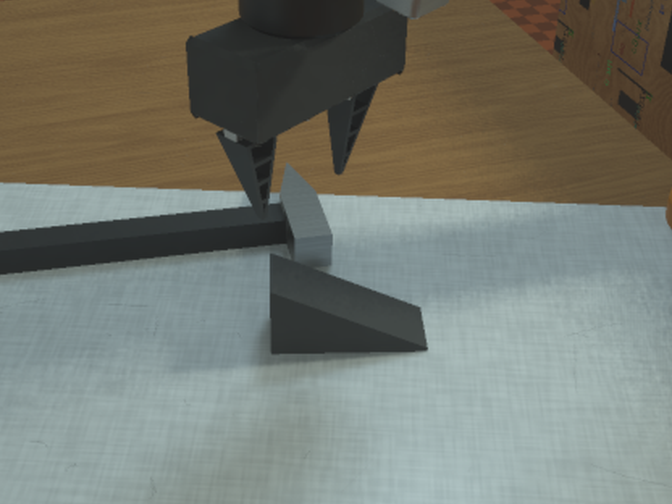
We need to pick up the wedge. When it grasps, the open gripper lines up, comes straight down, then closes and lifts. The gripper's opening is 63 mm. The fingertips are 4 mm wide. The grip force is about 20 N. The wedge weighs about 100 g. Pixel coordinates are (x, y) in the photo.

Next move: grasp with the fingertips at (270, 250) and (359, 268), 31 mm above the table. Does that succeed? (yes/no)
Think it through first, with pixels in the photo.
Way in: clear.
Between the pads: nothing. They close 11 mm to the side of it.
Answer: no
